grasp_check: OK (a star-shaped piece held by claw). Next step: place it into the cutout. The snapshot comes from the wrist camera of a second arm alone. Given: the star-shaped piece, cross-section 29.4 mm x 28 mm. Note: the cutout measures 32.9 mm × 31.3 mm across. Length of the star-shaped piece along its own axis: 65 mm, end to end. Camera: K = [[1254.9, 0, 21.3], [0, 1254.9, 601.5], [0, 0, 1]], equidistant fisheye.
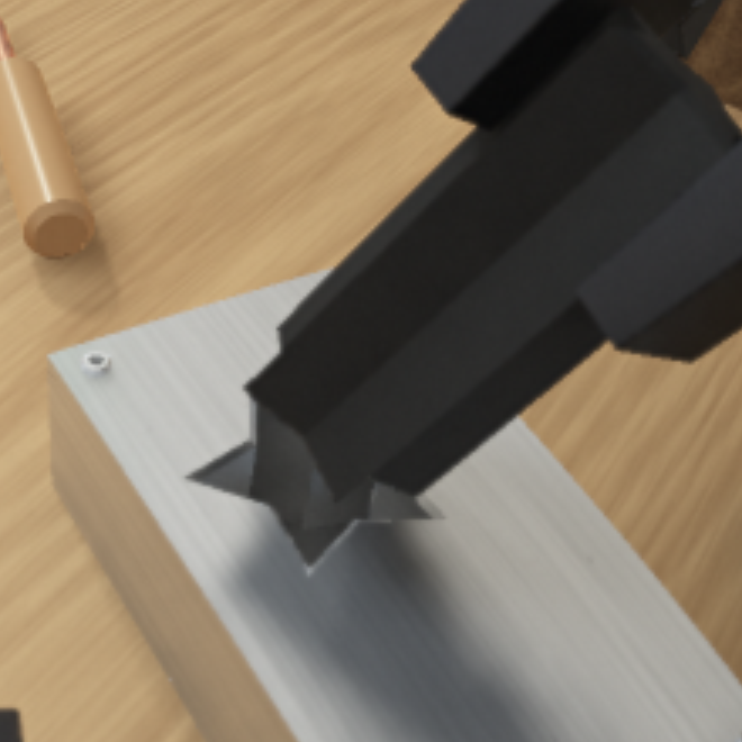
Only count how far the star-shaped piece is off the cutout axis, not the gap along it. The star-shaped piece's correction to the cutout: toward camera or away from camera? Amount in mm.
Away from camera, 3 mm.
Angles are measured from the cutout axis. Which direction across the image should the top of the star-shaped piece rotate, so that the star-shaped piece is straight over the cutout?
Left
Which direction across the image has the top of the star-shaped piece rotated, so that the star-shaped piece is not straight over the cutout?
Right
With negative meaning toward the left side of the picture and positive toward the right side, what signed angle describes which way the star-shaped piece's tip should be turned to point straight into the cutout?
+31°
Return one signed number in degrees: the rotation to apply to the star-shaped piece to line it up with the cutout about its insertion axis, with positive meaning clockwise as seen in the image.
3
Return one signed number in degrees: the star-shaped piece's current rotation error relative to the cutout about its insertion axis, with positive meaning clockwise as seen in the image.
-3
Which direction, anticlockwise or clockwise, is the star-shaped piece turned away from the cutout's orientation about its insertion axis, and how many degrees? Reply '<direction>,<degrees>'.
anticlockwise,3
